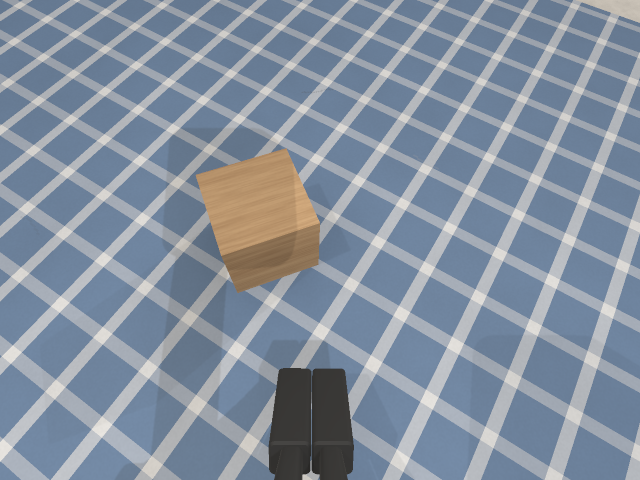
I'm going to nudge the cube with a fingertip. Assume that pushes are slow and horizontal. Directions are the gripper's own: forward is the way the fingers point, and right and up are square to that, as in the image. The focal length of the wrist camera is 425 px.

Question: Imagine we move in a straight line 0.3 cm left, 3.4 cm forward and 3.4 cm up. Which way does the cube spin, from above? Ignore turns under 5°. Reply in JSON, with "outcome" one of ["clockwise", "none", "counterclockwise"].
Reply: {"outcome": "counterclockwise"}

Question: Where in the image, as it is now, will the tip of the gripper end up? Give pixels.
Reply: (303, 224)

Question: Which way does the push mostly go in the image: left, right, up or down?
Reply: up

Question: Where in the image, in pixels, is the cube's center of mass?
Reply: (261, 222)

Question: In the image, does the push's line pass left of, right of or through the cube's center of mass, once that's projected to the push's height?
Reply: Right of it
